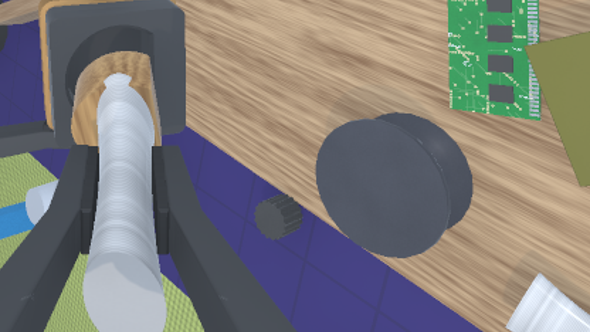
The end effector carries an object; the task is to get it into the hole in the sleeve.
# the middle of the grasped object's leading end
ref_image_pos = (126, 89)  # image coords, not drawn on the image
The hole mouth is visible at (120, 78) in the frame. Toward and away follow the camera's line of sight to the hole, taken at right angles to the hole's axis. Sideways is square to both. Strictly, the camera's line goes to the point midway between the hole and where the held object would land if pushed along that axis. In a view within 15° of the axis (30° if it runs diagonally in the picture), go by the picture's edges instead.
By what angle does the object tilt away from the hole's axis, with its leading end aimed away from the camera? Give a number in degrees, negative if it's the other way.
-11
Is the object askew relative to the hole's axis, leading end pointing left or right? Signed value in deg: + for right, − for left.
19
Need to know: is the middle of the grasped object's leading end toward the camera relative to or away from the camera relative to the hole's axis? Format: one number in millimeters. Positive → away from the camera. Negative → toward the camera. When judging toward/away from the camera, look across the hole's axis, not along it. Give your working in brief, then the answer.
Leading end at (126, 89), hole at (120, 78)
Gap along the axis ≈ 5.0 mm
Pushed straight in, it lands at (122, 83)
Its miss has a component of 4.7 px away from the camera
Scale that way ≈ 3.19 px/mm
Offset = 4.7 / 3.19 = 1.5 mm
Answer: 1.5
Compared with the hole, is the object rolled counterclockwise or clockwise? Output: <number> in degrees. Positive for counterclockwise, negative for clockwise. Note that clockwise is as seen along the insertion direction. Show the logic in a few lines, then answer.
Across its leading end, its midline runs from (89, 94) to (163, 85)
Matched to the hole, that would run from (88, 89) to (163, 90)
So it's rolled about 9° counterclockwise
Answer: 9
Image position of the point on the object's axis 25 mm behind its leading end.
(126, 158)
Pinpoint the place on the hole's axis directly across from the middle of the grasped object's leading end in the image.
(124, 85)
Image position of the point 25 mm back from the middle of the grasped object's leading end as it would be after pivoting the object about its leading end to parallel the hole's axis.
(148, 130)
